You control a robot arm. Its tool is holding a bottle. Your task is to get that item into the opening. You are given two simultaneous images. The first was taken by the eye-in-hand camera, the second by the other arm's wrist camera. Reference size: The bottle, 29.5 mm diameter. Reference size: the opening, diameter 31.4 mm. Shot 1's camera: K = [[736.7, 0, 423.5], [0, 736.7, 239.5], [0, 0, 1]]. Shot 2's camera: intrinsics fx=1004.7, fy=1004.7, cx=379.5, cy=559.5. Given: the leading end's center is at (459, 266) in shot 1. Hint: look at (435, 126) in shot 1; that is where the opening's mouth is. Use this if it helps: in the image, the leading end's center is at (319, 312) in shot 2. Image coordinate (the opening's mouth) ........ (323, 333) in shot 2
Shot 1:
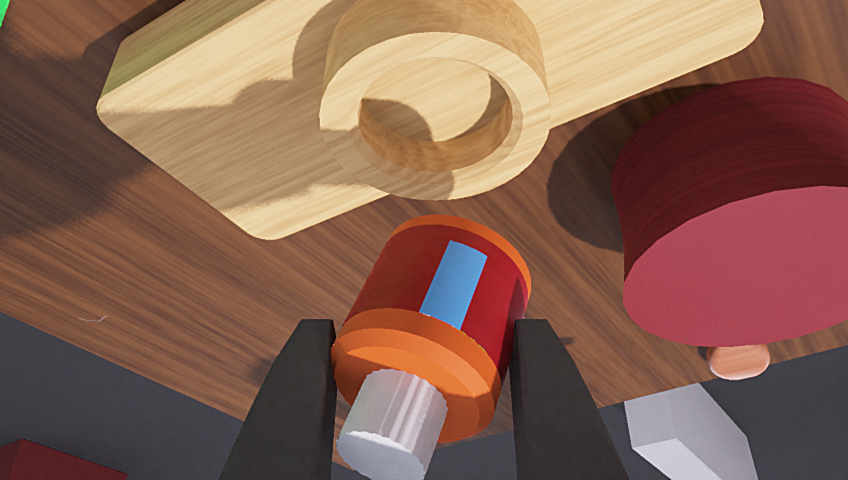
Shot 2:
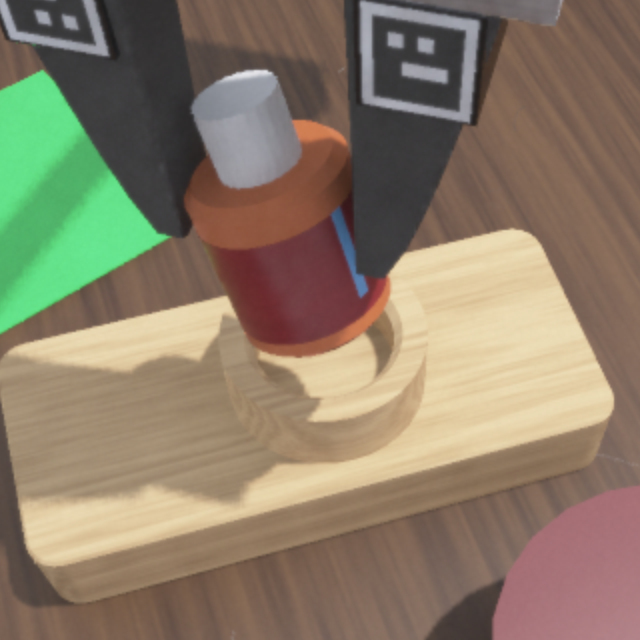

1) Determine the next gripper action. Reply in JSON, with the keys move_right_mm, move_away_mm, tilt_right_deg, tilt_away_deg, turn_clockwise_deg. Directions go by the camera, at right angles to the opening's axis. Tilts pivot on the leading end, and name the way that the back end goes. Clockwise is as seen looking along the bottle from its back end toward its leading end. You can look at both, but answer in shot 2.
{"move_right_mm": 0.3, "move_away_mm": 14.4, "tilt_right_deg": 14, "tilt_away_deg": -15, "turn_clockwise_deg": 0}
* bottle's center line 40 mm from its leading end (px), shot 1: (388, 438)
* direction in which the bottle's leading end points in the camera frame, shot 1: [0.31, -0.66, 0.68]
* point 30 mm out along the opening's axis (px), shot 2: (314, 235)
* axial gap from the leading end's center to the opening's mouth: 25 mm
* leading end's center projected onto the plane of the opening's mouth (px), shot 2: (326, 387)
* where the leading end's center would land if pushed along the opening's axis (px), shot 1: (455, 172)
